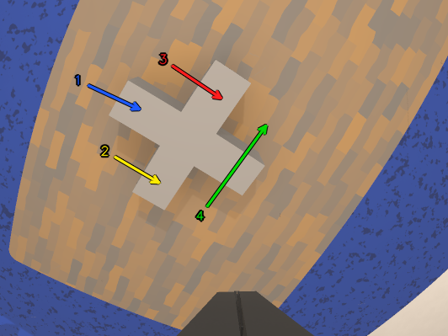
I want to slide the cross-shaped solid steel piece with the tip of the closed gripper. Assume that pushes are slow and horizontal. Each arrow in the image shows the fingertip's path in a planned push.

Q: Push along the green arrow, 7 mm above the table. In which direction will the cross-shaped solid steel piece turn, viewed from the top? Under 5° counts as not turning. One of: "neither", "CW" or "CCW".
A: CCW
